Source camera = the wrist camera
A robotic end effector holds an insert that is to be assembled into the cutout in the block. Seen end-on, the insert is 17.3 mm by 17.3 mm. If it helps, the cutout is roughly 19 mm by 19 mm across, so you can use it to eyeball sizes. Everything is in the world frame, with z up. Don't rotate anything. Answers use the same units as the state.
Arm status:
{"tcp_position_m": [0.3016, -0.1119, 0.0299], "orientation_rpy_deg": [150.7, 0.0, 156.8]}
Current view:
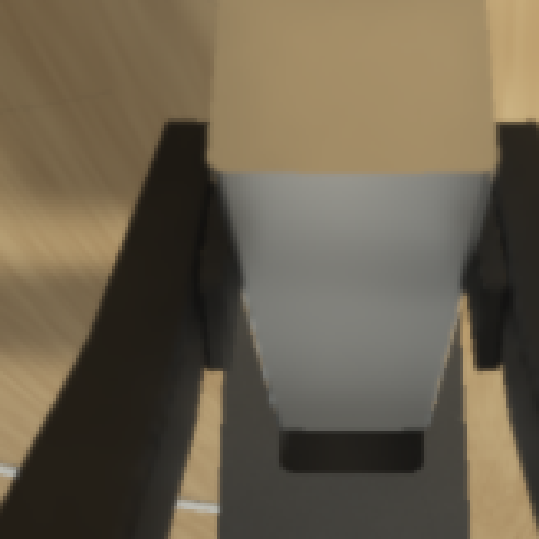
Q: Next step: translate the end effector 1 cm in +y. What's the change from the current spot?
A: [0.0000, 0.0100, 0.0000]
